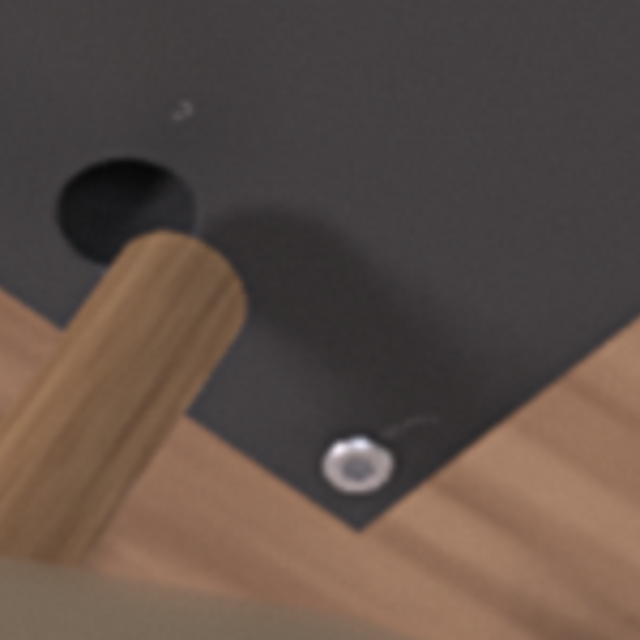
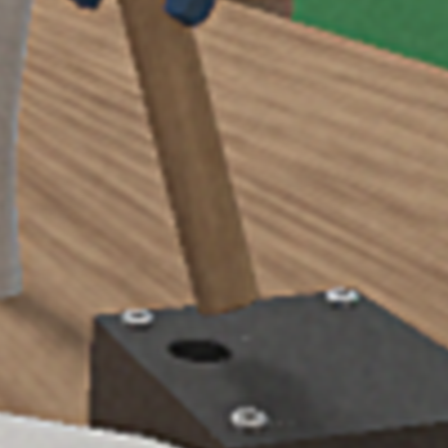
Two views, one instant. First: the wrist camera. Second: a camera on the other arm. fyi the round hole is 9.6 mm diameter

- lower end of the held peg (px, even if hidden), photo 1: (183, 287)
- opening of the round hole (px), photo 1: (126, 218)
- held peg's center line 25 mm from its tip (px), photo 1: (29, 508)
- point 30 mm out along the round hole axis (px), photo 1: (112, 513)
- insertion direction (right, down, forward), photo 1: [0.09, -0.70, 0.71]
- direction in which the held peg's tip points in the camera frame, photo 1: [0.45, -0.62, 0.65]
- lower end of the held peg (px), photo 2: (229, 307)
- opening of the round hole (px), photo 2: (200, 349)
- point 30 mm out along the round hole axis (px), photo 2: (216, 154)
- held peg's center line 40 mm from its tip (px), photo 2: (161, 38)
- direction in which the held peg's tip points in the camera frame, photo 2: [0.29, 0.94, 0.19]
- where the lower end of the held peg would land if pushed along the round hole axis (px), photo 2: (225, 355)
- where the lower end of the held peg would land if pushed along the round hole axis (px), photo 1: (185, 218)
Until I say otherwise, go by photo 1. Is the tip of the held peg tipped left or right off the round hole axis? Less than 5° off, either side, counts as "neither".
right
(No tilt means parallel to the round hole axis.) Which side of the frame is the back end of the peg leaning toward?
Left
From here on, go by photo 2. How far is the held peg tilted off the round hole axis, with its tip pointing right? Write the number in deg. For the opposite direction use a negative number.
+19
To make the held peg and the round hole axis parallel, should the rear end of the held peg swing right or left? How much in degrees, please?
right, 19°
